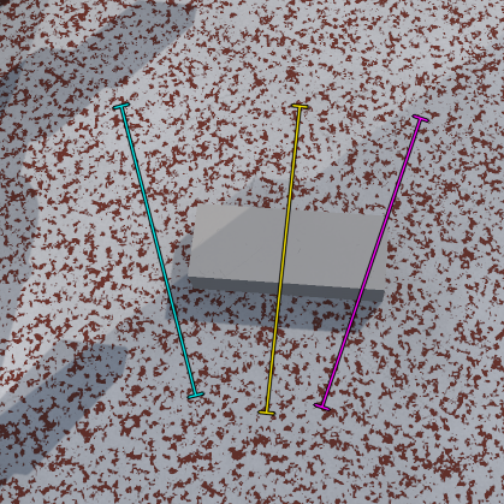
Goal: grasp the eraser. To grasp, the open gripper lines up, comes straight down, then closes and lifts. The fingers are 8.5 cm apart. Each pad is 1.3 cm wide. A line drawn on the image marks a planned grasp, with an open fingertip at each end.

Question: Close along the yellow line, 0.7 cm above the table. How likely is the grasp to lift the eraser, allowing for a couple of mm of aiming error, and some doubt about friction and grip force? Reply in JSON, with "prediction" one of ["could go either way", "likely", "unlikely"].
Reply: {"prediction": "likely"}
